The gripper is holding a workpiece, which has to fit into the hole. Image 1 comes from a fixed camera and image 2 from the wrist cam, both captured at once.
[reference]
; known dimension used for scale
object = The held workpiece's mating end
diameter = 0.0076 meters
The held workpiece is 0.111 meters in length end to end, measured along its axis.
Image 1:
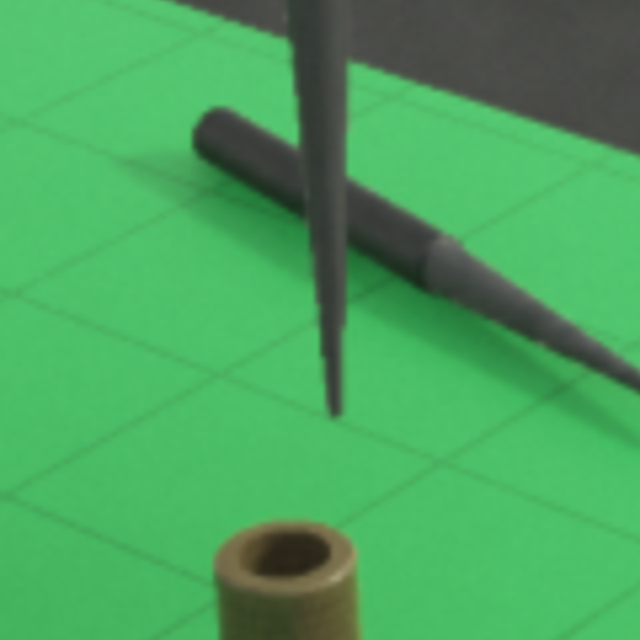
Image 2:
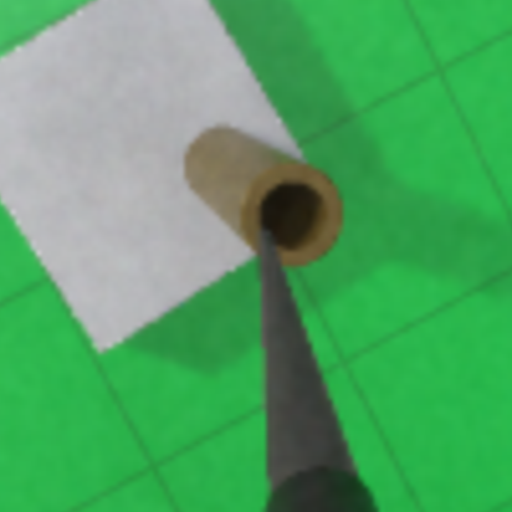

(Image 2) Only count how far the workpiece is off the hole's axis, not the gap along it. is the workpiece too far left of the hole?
yes
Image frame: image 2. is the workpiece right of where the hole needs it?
no
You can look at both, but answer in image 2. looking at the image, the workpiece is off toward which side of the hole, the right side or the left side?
the left side
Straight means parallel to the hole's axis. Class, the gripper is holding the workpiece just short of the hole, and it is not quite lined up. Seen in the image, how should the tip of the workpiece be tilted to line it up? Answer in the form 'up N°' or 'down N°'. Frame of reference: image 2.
down 13°
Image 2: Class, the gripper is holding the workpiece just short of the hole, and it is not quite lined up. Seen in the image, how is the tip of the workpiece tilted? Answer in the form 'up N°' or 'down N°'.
up 13°
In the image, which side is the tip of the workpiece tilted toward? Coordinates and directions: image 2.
Right
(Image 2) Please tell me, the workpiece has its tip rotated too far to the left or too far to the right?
Too far to the right.
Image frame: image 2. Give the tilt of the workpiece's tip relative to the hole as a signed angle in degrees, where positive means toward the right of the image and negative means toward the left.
+6°
